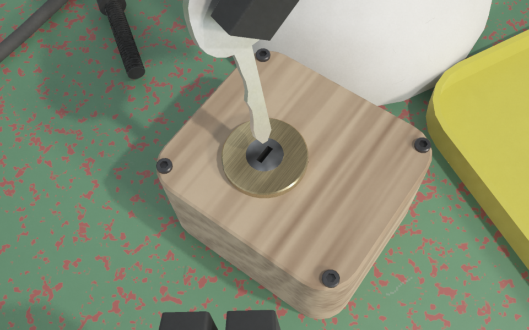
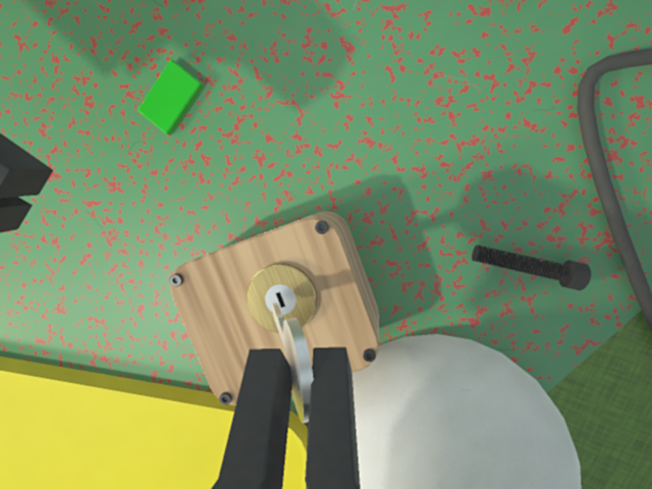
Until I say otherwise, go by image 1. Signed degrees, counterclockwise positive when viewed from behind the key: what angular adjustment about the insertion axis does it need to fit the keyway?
+16
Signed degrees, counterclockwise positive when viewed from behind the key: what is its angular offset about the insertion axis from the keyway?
-16
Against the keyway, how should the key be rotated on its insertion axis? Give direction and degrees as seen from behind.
Anticlockwise 16°
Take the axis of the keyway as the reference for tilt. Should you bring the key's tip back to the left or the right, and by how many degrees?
The left, 7°
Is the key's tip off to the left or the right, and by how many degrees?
The right, 7°
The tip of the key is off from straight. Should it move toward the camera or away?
away
